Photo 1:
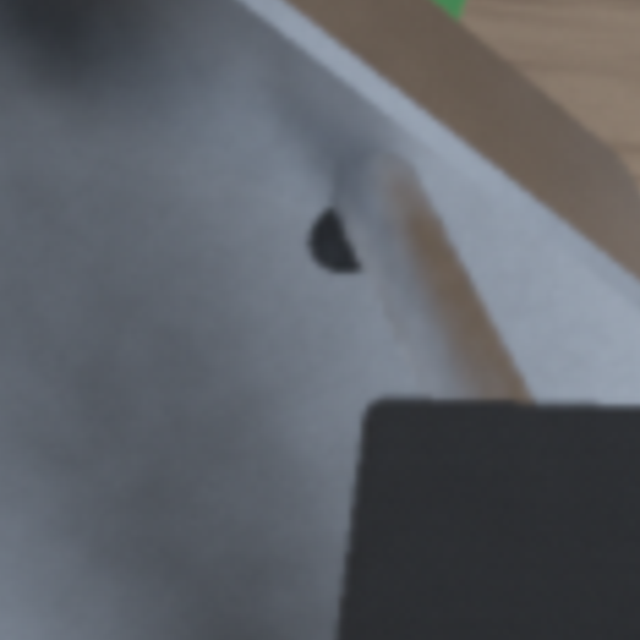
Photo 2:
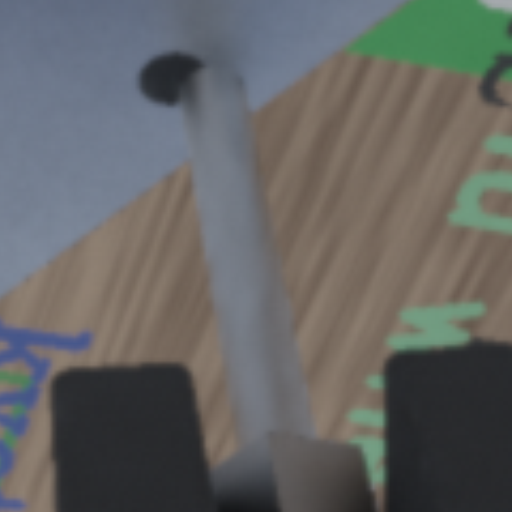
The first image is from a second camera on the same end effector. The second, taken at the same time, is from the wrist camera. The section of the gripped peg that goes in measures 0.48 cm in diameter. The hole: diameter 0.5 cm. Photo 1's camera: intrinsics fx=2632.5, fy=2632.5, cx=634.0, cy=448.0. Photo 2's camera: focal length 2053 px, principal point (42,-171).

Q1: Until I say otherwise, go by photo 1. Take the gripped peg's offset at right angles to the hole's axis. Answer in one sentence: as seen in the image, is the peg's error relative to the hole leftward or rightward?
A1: Its error is rightward.
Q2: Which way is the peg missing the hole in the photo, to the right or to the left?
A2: It's missing it to the right.
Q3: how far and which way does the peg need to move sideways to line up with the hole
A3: 2 mm left
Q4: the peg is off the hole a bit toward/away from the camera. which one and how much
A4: toward, 2 mm
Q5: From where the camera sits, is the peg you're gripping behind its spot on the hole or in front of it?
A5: In front
